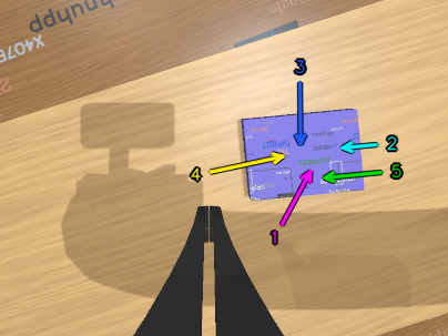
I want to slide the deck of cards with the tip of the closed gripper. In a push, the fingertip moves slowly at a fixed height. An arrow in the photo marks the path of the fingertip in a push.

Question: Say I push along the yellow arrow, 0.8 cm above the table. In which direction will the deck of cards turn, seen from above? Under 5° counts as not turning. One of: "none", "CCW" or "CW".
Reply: none
